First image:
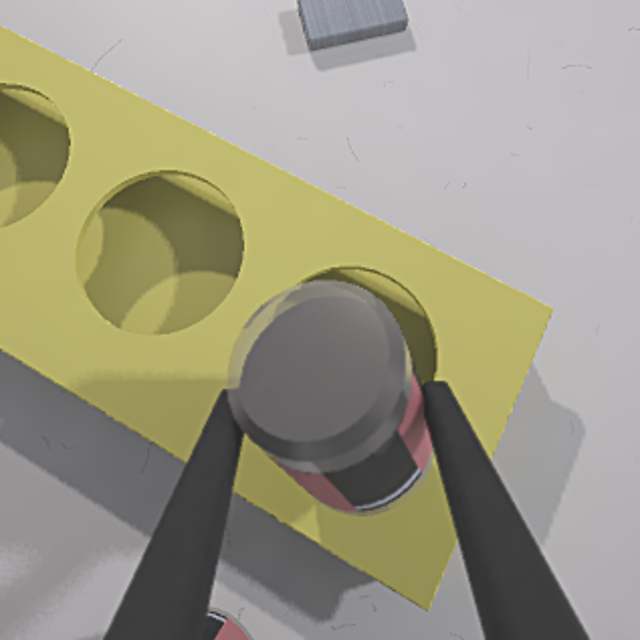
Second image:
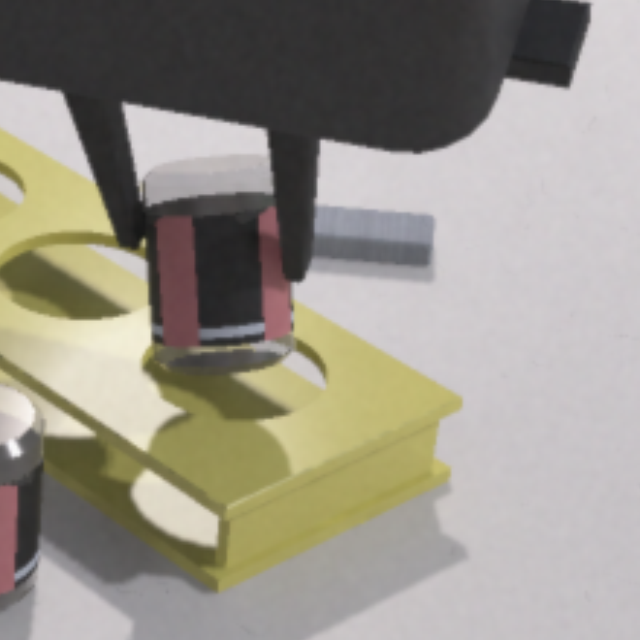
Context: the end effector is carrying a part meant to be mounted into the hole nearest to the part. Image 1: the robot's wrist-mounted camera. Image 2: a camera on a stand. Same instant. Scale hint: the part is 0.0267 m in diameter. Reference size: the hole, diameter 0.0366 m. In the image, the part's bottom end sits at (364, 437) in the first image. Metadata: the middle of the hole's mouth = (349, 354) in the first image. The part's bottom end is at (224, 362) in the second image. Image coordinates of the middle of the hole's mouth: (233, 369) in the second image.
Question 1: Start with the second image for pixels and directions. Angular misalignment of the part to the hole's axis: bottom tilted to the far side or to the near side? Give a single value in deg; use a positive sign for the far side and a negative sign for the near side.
-20

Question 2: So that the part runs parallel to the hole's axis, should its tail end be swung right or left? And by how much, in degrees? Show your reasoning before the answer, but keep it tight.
Bottom at (224, 362)
30 mm back along its center line: (215, 203)
If it were straight, that would be at (237, 221)
The difference has a component of 24.7 px left
At about 5.48 px/mm, that's 24.7 / 5.48 = 4.5 mm
Its tail end leans asin(4.5 / 30) = 9° that way, so its bottom points right
Answer: right, 9 deg

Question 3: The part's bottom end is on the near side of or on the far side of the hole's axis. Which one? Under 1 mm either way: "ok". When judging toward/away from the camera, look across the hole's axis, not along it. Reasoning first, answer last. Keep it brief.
Bottom at (224, 362), hole at (233, 369)
Gap along the axis ≈ 11.4 mm
Pushed straight in, it lands at (219, 412)
Its miss has a component of 44.0 px to the near side
Scale that way ≈ 2.77 px/mm
Offset = 44.0 / 2.77 = 15.9 mm
Answer: near side

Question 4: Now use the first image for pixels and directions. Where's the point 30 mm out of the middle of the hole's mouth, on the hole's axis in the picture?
(352, 334)

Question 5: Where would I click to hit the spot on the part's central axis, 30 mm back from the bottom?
(323, 377)

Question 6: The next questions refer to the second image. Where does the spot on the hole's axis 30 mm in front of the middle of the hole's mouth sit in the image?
(247, 235)

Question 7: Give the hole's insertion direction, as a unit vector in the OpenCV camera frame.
[0.01, 0.78, 0.62]

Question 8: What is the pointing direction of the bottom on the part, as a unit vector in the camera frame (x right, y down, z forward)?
[0.10, 0.95, 0.30]

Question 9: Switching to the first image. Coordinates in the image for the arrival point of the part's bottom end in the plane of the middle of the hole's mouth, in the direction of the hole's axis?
(362, 437)

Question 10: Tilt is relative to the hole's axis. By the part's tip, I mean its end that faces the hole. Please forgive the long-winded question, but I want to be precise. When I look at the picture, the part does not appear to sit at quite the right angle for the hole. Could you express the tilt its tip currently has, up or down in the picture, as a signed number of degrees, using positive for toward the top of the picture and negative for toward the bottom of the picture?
-16°

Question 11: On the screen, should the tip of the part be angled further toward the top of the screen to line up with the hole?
Yes

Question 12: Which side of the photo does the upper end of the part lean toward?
The left.
